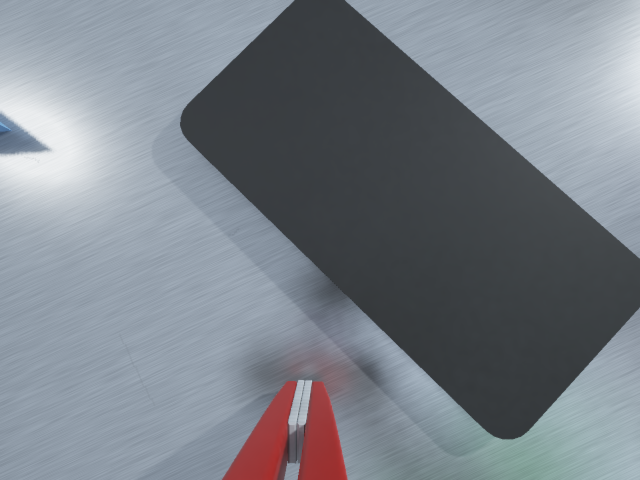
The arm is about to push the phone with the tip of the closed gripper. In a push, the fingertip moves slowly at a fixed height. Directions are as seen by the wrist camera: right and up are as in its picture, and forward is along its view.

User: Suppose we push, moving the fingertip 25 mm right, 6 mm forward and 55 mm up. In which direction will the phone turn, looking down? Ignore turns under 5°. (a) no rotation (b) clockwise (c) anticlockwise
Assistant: a
